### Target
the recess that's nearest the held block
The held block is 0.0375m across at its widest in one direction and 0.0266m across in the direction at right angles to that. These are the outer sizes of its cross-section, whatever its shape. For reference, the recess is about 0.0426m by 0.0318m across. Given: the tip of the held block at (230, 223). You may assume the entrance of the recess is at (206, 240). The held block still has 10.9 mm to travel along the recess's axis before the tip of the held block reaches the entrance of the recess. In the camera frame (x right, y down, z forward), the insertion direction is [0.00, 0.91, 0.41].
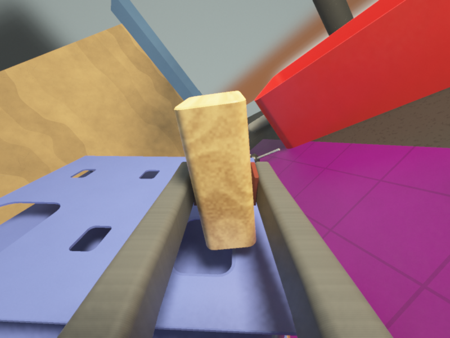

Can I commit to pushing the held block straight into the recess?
Not yet. Swing the held block's back end 7° right, pivoting on its tip. Twist it 2° clockwise, as seen from its back end. Move the held block 14.9 mm left and 2.2 mm towards the camera. Then slide it straight in.
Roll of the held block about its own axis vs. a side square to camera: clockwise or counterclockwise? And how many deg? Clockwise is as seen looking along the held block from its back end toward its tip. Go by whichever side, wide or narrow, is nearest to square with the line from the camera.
4° clockwise
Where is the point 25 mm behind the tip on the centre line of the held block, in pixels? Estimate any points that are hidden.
(225, 188)
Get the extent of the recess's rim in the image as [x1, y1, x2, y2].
[169, 217, 232, 273]
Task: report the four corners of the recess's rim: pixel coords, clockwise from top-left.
(187, 217), (232, 218), (231, 273), (169, 271)
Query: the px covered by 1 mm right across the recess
1.7
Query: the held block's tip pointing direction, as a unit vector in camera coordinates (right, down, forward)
[0.13, 0.89, 0.45]
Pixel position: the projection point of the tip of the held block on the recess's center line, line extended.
(205, 226)
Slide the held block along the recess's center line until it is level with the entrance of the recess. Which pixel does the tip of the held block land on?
(230, 237)
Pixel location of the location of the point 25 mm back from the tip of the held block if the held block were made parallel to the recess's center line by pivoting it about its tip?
(230, 186)
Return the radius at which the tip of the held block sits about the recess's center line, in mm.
15.0
